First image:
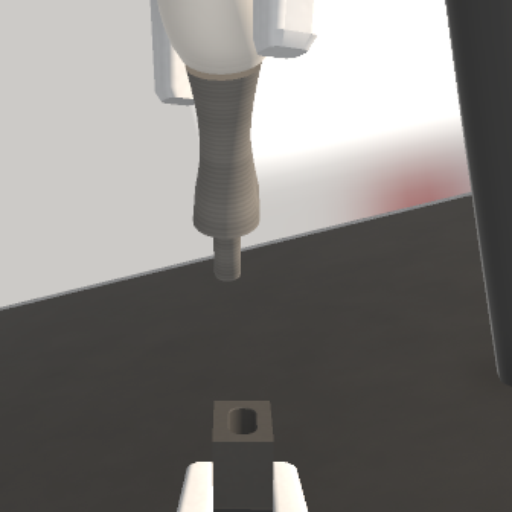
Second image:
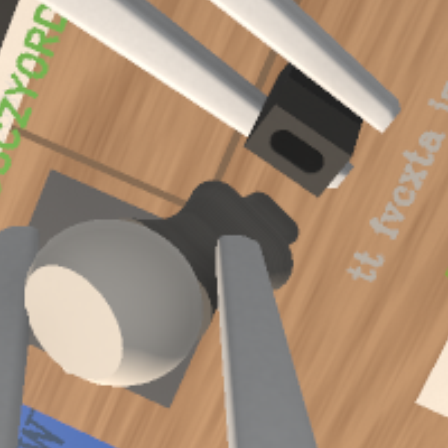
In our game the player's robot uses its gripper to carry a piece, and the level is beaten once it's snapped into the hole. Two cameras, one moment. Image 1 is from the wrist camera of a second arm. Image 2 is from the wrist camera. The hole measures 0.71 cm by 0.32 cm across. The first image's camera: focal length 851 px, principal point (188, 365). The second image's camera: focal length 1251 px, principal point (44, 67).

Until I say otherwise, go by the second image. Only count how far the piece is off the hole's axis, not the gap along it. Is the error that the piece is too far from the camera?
No
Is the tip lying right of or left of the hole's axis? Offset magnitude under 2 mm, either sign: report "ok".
ok
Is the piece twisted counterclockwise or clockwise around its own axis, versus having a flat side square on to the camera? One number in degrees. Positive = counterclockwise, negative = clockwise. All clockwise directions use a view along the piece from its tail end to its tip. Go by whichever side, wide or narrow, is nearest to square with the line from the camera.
19
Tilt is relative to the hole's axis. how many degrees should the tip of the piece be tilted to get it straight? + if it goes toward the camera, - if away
+6°
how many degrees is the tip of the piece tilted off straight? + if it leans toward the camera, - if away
-6°
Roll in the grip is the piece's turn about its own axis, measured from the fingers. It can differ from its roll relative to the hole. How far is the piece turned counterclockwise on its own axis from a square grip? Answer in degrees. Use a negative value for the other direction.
-35
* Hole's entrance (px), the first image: (242, 420)
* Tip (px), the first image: (227, 263)
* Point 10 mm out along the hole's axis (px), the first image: (242, 344)
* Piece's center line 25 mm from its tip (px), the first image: (223, 46)
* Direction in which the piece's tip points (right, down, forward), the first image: [0.05, 0.73, 0.68]
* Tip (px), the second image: (274, 217)
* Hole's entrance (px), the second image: (297, 151)
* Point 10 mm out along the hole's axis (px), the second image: (282, 188)
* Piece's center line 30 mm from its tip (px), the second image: (122, 296)
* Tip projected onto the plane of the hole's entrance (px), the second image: (303, 140)
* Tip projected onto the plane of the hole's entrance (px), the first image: (228, 420)
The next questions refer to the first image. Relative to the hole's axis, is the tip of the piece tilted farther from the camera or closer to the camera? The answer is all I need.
Farther
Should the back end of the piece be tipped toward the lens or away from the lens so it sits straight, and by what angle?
Away from the lens, 20°
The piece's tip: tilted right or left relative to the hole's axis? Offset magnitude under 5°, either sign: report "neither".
neither
